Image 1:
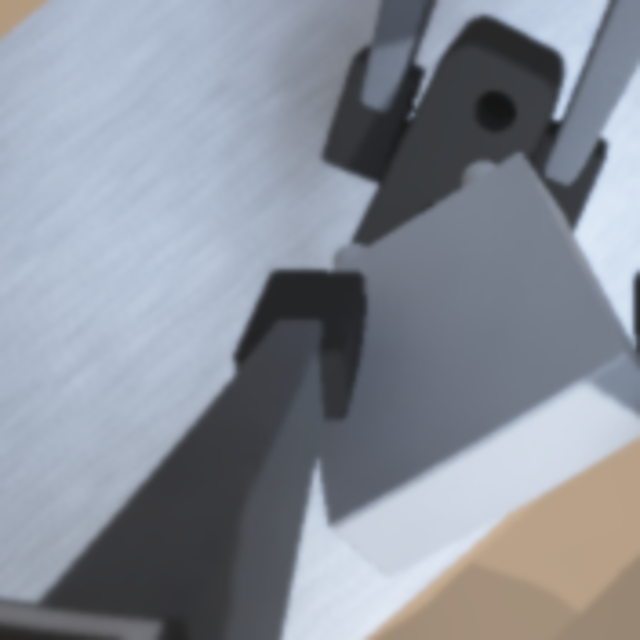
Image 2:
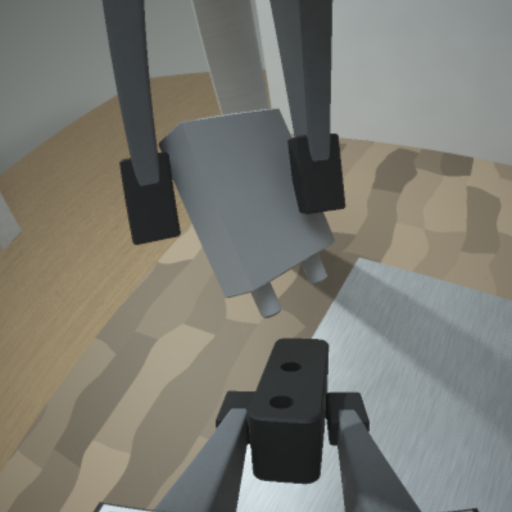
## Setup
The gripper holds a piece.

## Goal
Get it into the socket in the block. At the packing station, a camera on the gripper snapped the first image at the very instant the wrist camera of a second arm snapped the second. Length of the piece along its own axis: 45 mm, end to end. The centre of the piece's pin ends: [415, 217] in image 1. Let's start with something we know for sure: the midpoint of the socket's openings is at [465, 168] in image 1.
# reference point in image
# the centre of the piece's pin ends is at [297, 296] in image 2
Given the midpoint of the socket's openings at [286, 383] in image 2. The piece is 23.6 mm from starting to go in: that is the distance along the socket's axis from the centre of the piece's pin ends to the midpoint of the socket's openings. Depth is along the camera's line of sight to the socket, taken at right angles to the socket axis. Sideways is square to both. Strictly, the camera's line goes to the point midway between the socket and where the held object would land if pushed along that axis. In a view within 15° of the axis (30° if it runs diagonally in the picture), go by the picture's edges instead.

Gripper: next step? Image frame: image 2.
Swing the piece's tail end 22° right and 5° to the near side, pivoting on its tip. Twist it 33° counterclockwise, as seen from its tail end. Move the piece 3.0 mm left. Then guide it straight in.
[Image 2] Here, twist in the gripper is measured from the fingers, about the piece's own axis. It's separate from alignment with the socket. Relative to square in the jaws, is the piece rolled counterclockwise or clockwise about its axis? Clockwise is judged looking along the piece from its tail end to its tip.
counterclockwise
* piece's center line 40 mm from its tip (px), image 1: [489, 438]
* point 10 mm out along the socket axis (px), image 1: [455, 191]
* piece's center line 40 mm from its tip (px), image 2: [230, 142]
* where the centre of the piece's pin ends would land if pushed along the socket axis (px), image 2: [298, 383]
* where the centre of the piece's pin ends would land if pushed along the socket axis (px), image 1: [446, 159]
